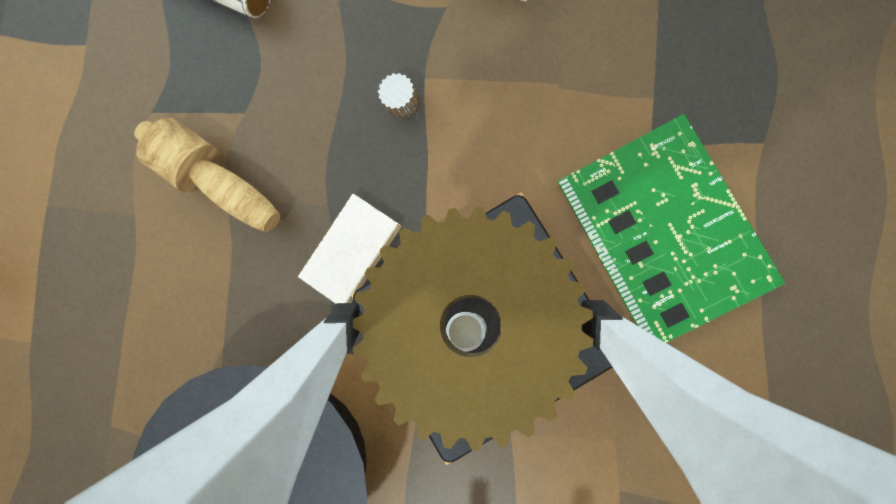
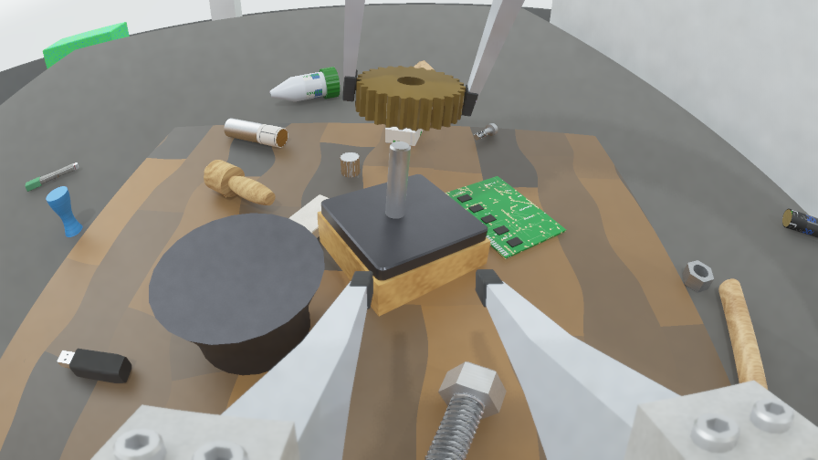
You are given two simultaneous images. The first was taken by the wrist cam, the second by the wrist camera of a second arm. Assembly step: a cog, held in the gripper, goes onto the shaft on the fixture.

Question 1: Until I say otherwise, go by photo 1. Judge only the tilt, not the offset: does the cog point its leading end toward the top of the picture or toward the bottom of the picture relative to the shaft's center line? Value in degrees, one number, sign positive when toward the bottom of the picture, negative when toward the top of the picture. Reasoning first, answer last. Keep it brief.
Leading end at x=472, y=324
10 mm back along its center line: x=471, y=325
If it were straight, that would be at x=471, y=325
The difference has a component of 0.0 px toward the bottom of the picture
At about 4.27 px/mm, that's 0.0 / 4.27 = 0.0 mm
Its rear end leans asin(0.0 / 10) = 0° that way
Answer: 0
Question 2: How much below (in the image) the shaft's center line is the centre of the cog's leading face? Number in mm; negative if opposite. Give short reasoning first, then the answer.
Leading end at x=472, y=324, shaft at x=465, y=331
Gap along the axis ≈ 19.9 mm
Pushed straight on, it lands at x=475, y=324
Its miss has a component of 7.7 px toward the top of the picture
Scale that way ≈ 3.51 px/mm
Offset = 7.7 / 3.51 = 2.2 mm
Answer: -2.2
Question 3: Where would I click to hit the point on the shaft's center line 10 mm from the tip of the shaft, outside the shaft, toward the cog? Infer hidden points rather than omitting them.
x=463, y=332
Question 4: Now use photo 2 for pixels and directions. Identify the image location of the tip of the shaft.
x=400, y=145
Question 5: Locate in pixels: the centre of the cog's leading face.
x=408, y=109
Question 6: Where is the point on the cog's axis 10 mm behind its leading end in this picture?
x=410, y=91
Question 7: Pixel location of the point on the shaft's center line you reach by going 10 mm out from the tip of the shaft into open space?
x=401, y=128
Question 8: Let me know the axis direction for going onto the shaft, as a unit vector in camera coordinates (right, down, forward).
[-0.08, 0.80, 0.60]
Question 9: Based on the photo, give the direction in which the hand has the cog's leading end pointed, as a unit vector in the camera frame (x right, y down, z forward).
[-0.08, 0.80, 0.60]
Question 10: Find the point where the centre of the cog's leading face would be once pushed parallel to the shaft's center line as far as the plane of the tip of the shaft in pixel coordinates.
x=405, y=143
